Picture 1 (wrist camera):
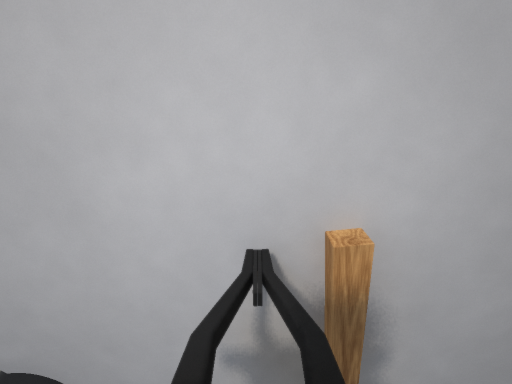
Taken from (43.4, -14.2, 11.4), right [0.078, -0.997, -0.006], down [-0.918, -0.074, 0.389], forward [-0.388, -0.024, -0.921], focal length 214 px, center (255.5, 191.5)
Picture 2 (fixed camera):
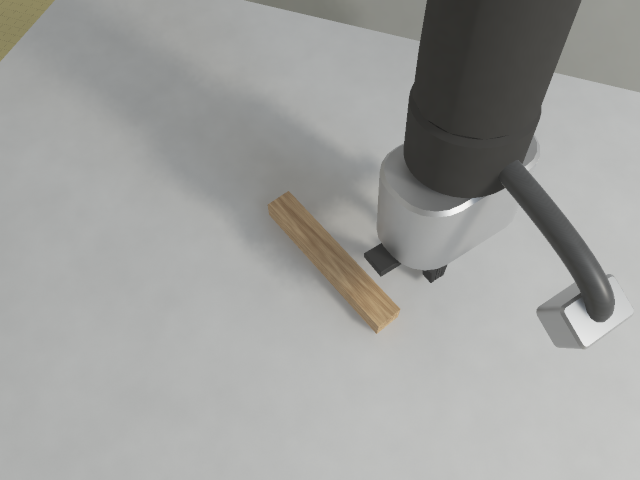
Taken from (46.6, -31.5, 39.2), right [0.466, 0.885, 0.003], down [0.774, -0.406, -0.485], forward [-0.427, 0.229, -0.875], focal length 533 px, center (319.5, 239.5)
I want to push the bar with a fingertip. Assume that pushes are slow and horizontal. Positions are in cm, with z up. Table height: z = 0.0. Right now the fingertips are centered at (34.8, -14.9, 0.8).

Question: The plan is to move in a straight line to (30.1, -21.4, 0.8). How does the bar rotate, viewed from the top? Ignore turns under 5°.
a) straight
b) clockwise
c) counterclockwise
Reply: b
